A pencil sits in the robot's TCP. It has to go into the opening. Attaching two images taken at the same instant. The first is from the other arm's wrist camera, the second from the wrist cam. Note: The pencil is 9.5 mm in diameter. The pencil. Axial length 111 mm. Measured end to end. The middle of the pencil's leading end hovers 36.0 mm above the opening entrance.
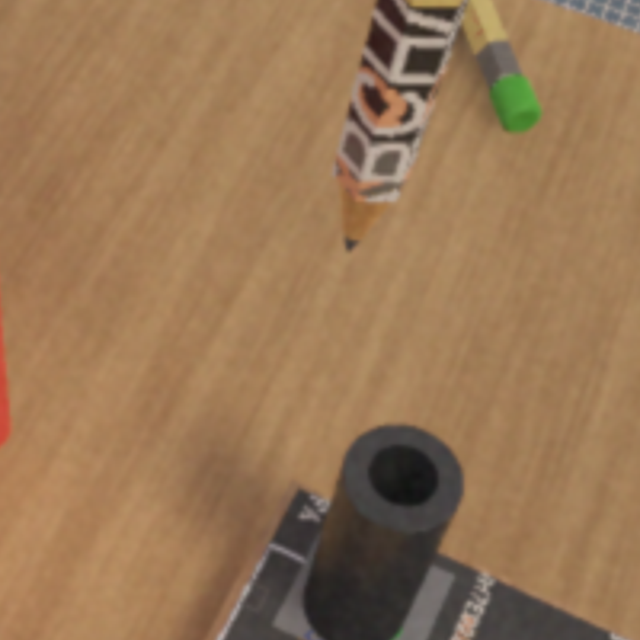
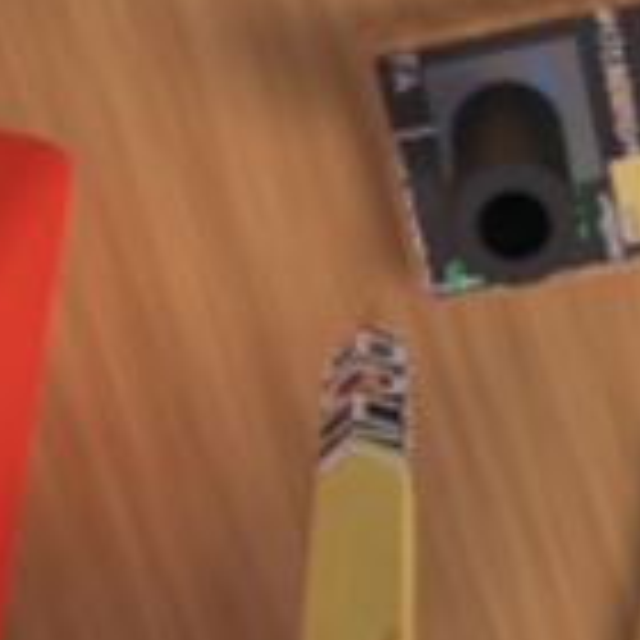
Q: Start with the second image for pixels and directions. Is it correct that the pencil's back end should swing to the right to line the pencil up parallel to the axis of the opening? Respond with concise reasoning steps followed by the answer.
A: Leading end at (371, 311)
50 mm back along its center line: (364, 507)
If it were straight, that would be at (347, 506)
The difference has a component of 17.3 px to the right
At about 10.73 px/mm, that's 17.3 / 10.73 = 1.6 mm
Its back end leans asin(1.6 / 50) = 2° that way, so its leading end points to the left
So: no
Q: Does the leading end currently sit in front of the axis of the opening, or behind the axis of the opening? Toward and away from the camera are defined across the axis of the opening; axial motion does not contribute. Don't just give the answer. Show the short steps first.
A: The second image: leading end at (371, 311), opening at (514, 226)
The first image: leading end at (349, 249), opening at (403, 475)
Let g be the gap along the axis, d the offset away from the second image's camera, and s the offset to the right in the second image
s ≈ -17.7 mm
In the second image it looks 8.9 mm out along the axis: 0.32 g + 0.94 d + 0.1 s = 8.9
In the first image it looks 24.3 mm out along the axis: 0.53 g - 0.81 d - 0.26 s = 24.3
Solving: g = 35.9 mm, d = -0.9 mm
So: in front
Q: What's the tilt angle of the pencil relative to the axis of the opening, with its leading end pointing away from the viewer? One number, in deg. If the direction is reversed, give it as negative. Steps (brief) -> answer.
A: If it were straight, the pencil would be seen about 21° from end-on
It's seen about 21° from end-on
Its back end leans 21 - 21 = 0°
So: 0
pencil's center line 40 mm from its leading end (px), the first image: (419, 11)
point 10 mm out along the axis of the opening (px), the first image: (417, 439)
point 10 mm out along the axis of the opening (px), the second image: (516, 250)
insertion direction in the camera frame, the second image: [0.06, -0.26, 0.96]
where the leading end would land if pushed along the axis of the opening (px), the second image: (384, 215)
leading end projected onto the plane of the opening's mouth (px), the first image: (311, 400)
